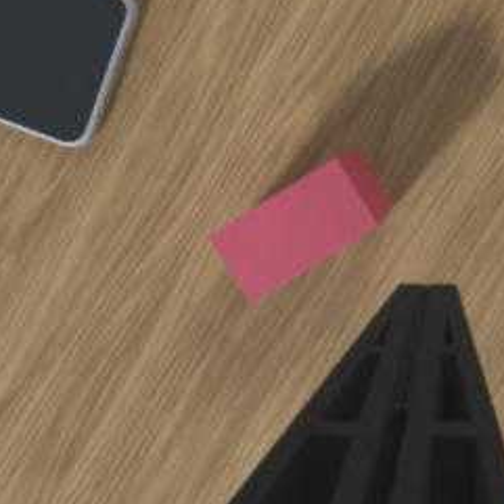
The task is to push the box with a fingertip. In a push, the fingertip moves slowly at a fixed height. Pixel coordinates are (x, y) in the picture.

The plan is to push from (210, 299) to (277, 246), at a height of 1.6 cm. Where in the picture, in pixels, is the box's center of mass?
(308, 220)

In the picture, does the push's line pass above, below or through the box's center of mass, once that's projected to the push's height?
Through it

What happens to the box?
It slides along with almost no turn.
